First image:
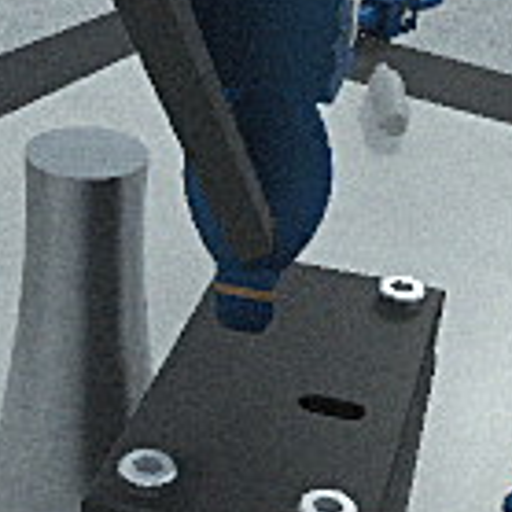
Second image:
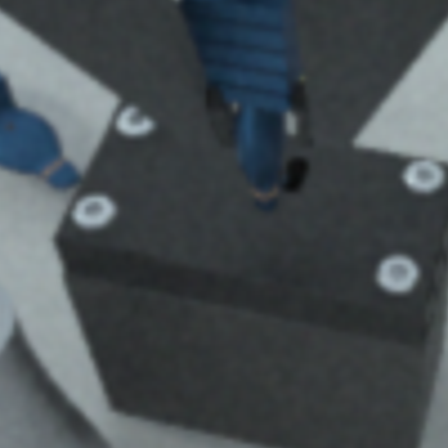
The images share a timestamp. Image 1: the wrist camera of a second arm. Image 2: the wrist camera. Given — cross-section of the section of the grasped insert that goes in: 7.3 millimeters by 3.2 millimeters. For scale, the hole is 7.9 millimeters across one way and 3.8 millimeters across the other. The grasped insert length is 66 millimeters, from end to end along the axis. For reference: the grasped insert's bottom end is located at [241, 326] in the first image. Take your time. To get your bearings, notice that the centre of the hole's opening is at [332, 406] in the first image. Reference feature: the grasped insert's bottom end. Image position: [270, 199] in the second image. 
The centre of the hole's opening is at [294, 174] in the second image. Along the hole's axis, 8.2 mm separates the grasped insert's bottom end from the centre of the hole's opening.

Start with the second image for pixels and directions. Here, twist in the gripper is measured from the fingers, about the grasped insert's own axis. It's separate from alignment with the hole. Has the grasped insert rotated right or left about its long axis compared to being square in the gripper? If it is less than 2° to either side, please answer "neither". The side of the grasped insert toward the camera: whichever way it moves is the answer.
left
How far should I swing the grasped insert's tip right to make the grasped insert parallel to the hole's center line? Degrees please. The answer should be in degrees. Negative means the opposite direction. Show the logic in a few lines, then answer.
Tip at [270, 199]
30 mm back along its center line: [257, 65]
If it were straight, that would be at [257, 65]
The difference has a component of 0.0 px right
At about 7.47 px/mm, that's 0.0 / 7.47 = 0.0 mm
Its rear end leans asin(0.0 / 30) = 0° that way
Answer: 0
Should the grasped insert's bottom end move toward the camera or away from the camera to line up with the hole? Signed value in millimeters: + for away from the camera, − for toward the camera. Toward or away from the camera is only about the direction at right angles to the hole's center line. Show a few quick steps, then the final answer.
The second image: tip at [270, 199], hole at [294, 174]
The first image: tip at [241, 326], hole at [332, 406]
Let g be the gap along the axis, d the offset away from the second image's camera, and s the offset to the right in the second image
s ≈ -4.2 mm
In the second image it looks -3.6 mm out along the axis: 0.62 g + 0.78 d + 0.01 s = -3.6
In the first image it looks -11.7 mm across the axis (right is positive): 0.97 d + 0.23 s = -11.7
Solving: g = 8.2 mm, d = -11.1 mm
Answer: 11.1
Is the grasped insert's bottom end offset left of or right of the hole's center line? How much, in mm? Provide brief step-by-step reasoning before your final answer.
Tip at [270, 199], hole at [294, 174]
Gap along the axis ≈ 8.2 mm
Pushed straight in, it lands at [273, 230]
Its miss has a component of 25.9 px left
Scale that way ≈ 6.14 px/mm
Offset = 25.9 / 6.14 = 4.2 mm
Answer: left, 4.2 mm
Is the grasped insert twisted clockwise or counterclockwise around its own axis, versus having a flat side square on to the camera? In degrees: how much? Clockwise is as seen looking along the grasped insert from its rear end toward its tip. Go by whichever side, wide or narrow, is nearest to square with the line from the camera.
Hard to tell from this view: somewhere between 28° clockwise and 2° counterclockwise. A closer look or another angle would help.
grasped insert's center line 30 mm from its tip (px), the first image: [266, 79]
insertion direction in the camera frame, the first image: [-0.05, 0.82, 0.57]
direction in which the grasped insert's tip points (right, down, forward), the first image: [-0.05, 0.82, 0.57]
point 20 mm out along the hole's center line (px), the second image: [289, 93]
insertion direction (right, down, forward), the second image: [0.00, 0.59, 0.81]
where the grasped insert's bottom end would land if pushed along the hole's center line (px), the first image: [235, 385]
